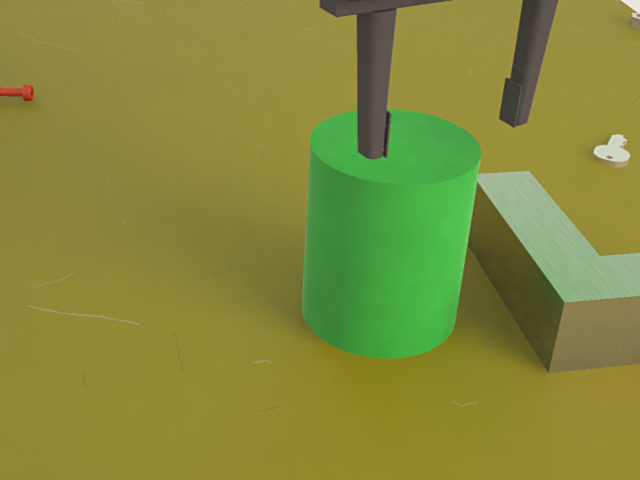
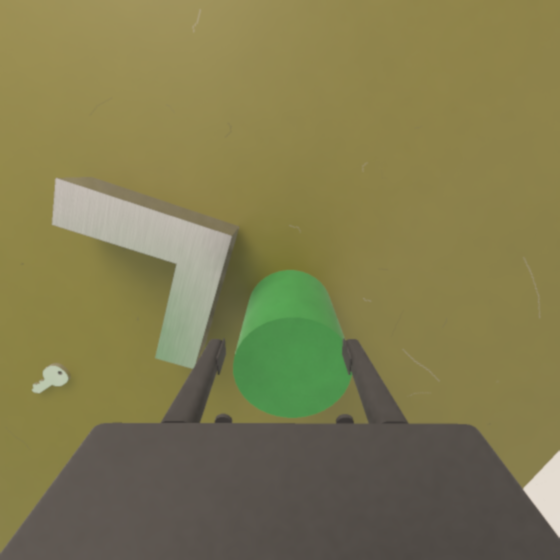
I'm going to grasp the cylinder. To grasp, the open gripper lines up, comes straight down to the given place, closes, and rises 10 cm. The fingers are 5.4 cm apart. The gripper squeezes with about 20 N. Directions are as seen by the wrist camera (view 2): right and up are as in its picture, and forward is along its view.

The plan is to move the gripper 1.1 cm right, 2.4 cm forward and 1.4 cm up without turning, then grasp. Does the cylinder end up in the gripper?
No.

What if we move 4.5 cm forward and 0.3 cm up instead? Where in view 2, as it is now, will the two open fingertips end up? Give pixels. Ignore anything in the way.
(238, 325) and (326, 325)

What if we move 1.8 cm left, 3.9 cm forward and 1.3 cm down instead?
(207, 353) and (297, 353)

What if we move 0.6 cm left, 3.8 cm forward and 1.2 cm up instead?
(227, 312) and (319, 312)

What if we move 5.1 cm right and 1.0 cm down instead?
(335, 368) and (452, 368)
